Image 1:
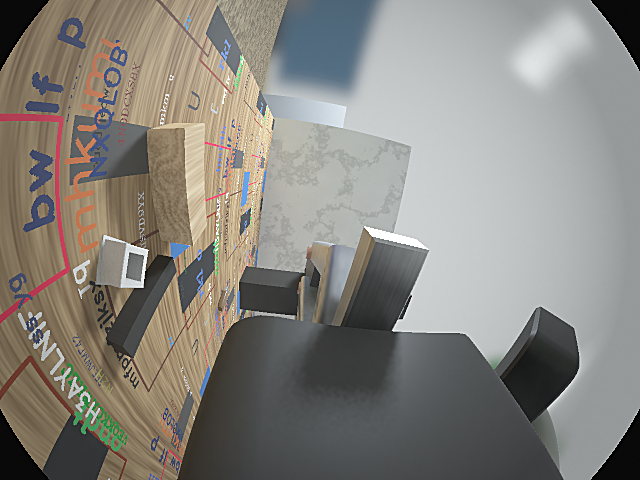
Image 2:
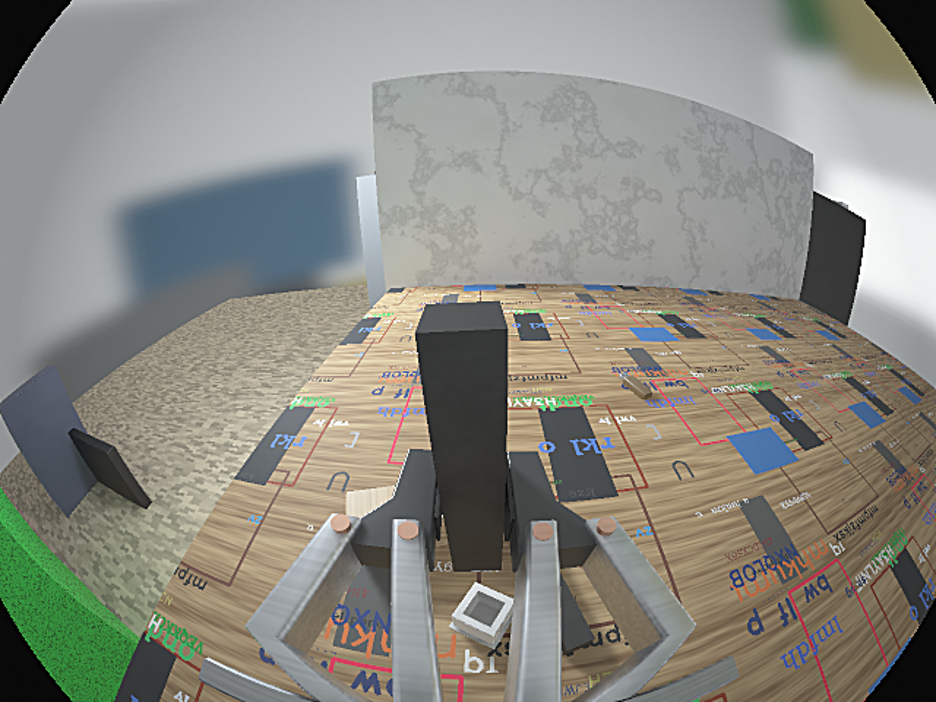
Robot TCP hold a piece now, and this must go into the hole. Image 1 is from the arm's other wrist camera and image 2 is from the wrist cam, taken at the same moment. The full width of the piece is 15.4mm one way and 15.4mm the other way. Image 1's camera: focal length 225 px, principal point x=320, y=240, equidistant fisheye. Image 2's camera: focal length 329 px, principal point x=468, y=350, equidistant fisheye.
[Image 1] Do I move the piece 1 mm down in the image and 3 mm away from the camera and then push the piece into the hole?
Not yet. Twist the piece 31° clockwise, as seen from its tail end. Then make that move, and slide it straight in.
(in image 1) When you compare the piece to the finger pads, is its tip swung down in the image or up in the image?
Down
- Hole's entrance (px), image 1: x=135, y=267
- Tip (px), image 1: x=242, y=287
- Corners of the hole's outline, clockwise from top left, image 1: x=129, y=251, x=144, y=255, x=140, y=281, x=125, y=281
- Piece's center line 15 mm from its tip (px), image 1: x=273, y=290
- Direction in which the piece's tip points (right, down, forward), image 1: [-0.98, -0.12, -0.13]
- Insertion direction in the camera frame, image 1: [-0.98, -0.13, -0.14]
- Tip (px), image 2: x=477, y=551
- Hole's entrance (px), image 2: x=484, y=608
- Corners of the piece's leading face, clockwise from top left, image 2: x=455, y=534, x=498, y=532, x=501, y=570, x=453, y=571
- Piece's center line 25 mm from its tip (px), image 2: x=474, y=510
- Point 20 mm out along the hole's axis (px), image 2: x=484, y=595
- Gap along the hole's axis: 67 mm
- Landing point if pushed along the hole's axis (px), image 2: x=479, y=612
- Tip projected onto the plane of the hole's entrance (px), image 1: x=132, y=265
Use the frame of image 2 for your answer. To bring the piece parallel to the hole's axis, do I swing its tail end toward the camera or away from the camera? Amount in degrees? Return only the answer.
0°
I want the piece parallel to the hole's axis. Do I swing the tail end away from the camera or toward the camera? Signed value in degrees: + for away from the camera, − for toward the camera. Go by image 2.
0
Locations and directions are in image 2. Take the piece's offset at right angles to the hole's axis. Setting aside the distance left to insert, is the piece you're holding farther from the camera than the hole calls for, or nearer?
Nearer
